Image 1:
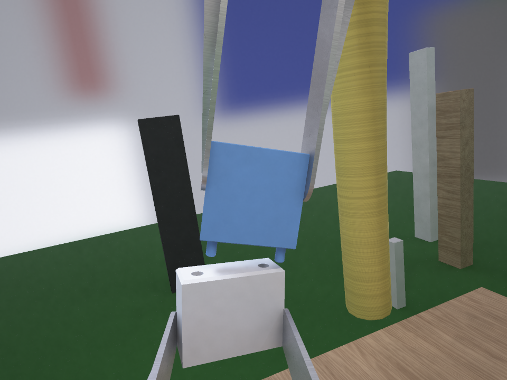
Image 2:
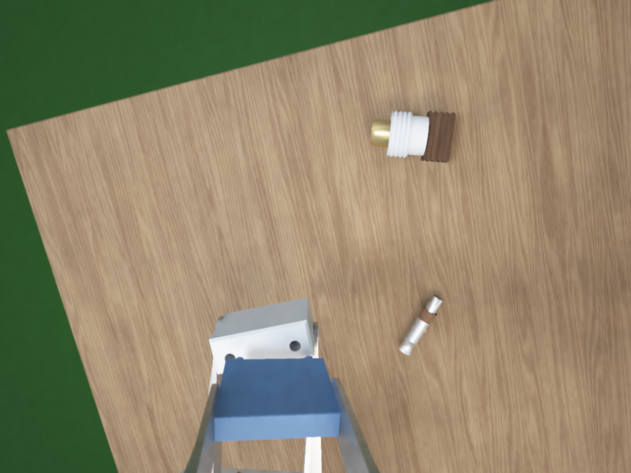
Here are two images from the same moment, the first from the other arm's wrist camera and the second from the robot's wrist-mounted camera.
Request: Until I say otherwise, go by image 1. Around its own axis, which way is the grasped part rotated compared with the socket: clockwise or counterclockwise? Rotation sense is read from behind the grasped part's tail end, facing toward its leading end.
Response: Clockwise
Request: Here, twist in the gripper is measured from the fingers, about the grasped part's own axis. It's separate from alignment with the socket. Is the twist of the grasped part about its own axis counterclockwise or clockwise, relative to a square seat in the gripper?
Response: Clockwise
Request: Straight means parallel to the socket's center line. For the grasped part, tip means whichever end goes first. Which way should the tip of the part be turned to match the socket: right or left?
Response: Right
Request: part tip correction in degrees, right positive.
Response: 6.8
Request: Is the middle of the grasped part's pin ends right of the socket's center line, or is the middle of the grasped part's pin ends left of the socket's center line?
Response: Right
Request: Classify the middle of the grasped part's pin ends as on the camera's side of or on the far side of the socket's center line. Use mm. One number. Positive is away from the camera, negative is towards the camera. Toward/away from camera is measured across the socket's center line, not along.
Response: -1
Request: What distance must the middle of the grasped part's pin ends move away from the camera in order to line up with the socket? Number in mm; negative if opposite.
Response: 1
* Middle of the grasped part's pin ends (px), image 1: (245, 258)
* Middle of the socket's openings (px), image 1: (231, 269)
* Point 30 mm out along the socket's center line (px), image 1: (231, 212)
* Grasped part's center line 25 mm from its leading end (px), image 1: (251, 211)
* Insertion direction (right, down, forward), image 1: [-0.01, 0.99, 0.11]
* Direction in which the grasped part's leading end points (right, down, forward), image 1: [-0.13, 0.99, 0.10]
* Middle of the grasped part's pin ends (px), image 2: (274, 360)
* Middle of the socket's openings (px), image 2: (262, 352)
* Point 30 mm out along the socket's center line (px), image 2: (254, 379)
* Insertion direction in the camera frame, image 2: [-0.01, -0.14, 0.99]
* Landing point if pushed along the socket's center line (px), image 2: (275, 355)
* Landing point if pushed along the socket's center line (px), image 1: (245, 269)
